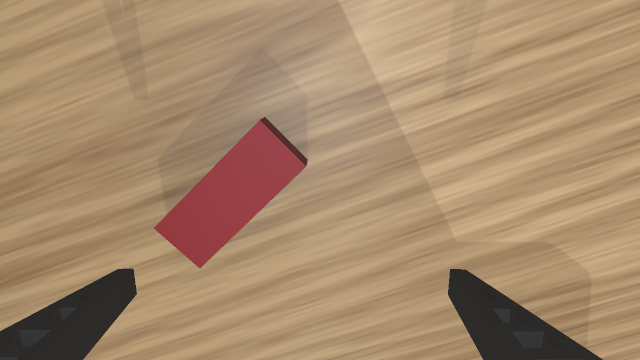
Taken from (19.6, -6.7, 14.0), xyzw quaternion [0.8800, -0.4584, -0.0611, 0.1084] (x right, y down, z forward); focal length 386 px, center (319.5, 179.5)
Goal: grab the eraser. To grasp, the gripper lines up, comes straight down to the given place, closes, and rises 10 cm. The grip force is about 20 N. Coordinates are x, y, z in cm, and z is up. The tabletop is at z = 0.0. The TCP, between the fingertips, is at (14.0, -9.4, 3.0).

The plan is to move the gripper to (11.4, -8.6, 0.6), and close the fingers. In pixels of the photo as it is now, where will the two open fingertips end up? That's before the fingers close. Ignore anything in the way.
(115, 290) and (368, 291)

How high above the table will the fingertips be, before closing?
0.6 cm

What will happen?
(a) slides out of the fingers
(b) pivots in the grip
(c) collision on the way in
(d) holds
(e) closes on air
e
